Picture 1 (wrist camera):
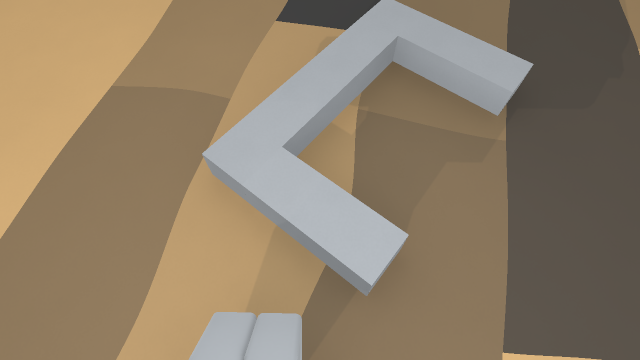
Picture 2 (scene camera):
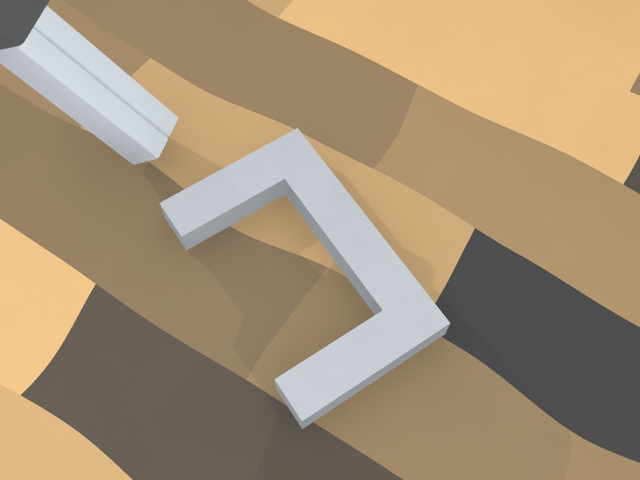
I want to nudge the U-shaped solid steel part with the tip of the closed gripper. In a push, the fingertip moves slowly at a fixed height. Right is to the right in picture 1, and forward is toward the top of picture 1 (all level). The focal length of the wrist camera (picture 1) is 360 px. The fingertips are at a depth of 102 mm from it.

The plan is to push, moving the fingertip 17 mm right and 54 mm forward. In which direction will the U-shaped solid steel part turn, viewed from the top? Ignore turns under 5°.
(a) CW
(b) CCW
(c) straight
c
